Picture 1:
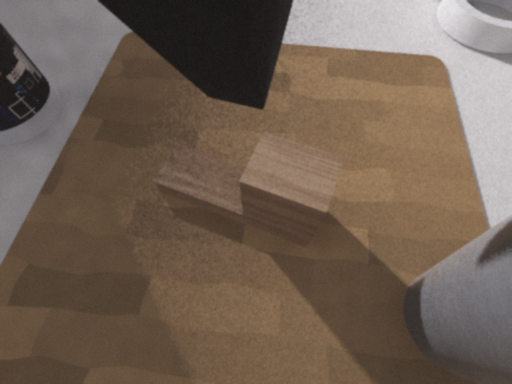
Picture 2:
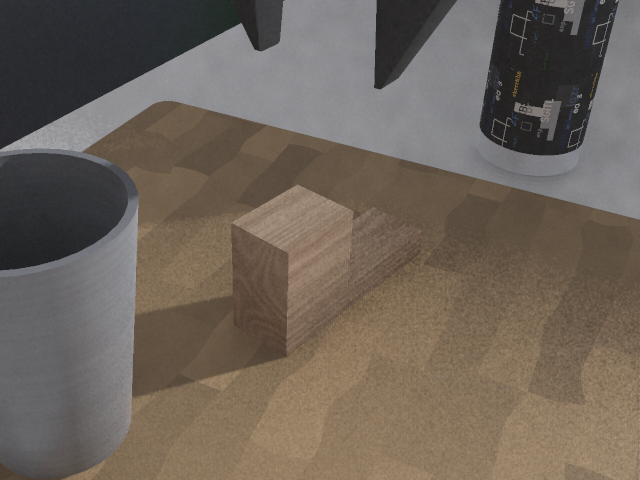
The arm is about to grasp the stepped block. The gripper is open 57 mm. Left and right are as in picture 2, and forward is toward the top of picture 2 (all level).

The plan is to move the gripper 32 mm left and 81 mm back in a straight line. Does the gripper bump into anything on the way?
No
